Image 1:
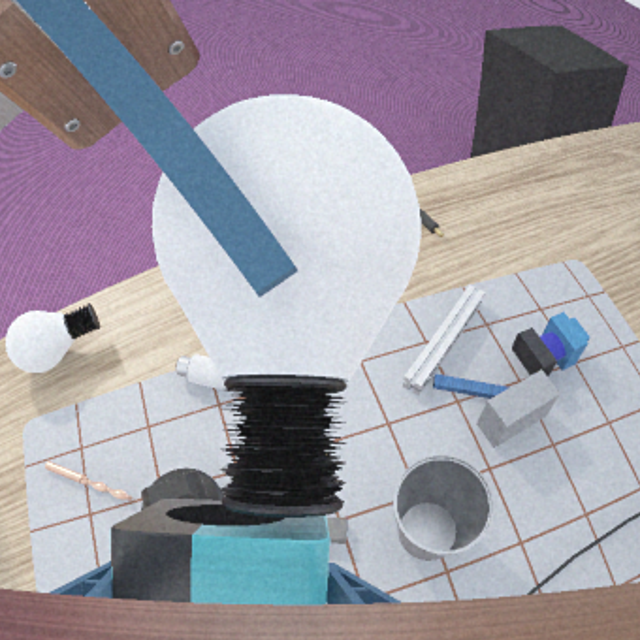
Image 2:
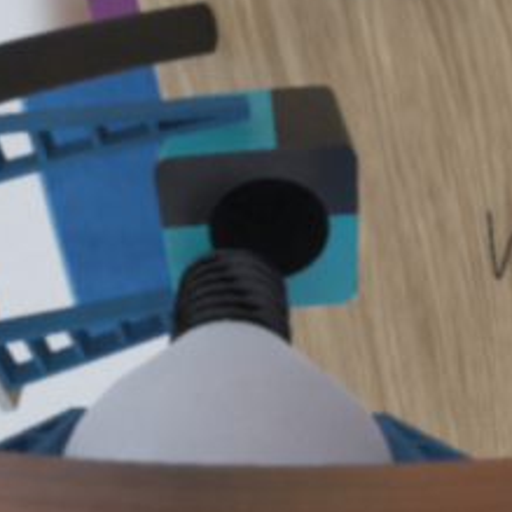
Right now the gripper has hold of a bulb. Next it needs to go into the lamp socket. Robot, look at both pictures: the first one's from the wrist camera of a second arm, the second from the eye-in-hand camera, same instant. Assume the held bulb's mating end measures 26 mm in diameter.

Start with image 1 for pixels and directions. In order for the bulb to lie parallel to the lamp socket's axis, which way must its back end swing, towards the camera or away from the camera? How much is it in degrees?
0.0°
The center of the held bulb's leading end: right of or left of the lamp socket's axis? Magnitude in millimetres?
12.0 mm right
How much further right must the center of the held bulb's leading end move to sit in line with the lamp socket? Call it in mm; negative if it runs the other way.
-12.0
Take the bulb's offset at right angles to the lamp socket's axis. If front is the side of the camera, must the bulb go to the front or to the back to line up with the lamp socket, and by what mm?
To the back, 10.8 mm.
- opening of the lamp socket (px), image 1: (226, 514)
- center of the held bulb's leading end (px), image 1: (282, 507)
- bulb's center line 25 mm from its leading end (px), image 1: (285, 384)
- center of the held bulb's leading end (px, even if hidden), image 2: (231, 291)
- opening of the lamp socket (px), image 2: (269, 231)
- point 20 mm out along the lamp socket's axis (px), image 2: (272, 286)
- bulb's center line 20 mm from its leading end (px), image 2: (230, 350)
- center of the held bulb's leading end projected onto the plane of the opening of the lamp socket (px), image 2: (231, 281)
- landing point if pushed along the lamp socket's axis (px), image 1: (281, 524)
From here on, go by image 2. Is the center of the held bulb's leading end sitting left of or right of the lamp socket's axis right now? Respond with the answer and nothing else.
left
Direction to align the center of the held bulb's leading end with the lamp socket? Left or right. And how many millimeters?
8.7 mm right
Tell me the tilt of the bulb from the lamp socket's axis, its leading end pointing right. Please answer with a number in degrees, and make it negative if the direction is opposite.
0.0
